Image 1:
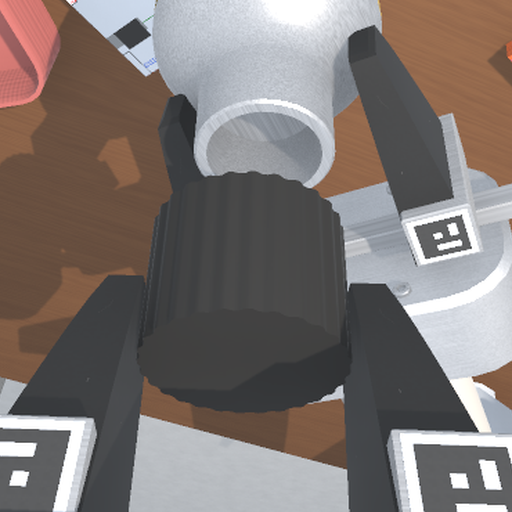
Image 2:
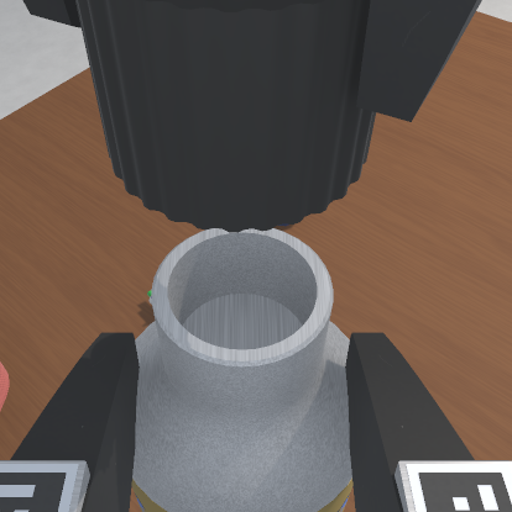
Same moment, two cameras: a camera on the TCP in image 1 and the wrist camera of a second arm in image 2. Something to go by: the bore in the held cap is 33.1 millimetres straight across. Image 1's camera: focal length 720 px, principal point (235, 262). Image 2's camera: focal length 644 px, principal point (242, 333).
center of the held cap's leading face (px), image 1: (248, 237)
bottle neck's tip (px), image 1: (264, 156)
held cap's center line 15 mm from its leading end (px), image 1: (246, 298)
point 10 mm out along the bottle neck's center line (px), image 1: (263, 188)
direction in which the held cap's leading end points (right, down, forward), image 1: [0.04, -0.80, 0.60]
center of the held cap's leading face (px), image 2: (238, 138)
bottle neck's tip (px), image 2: (242, 287)
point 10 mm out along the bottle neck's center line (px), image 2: (242, 249)
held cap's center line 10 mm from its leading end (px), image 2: (237, 77)
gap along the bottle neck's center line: 28.0 mm
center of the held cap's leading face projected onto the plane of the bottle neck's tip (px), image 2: (239, 262)
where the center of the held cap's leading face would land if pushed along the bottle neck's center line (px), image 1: (251, 139)
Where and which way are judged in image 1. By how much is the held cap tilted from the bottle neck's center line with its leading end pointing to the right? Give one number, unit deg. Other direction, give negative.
0
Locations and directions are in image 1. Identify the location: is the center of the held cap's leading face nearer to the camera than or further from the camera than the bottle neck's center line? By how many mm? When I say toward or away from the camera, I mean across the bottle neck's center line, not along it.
nearer, 5.0 mm
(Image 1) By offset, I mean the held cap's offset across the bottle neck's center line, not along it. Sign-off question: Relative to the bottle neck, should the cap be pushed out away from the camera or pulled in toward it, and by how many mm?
Out away from the camera, 5.0 mm
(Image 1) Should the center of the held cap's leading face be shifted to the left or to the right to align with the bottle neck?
right
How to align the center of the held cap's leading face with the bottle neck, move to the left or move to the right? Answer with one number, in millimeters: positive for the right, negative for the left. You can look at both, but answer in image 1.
3.0
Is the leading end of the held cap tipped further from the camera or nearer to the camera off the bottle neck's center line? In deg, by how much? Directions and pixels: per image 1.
0 degrees
